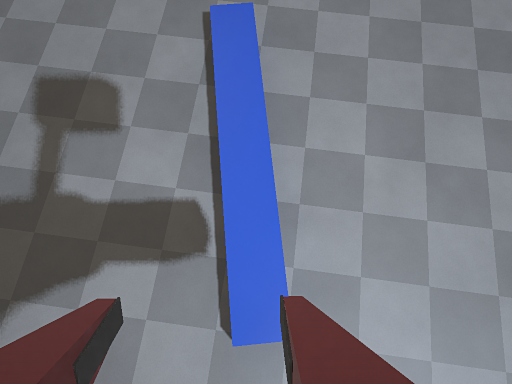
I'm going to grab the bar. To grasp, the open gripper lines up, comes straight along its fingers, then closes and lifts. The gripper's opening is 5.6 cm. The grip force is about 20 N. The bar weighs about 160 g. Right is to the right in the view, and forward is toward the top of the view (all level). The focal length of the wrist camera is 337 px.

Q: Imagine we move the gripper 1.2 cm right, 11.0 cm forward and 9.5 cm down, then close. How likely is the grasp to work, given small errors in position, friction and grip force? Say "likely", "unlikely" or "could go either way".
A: likely

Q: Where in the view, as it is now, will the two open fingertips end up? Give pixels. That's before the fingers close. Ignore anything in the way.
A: (207, 149) and (284, 148)

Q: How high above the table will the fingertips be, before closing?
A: 1.2 cm
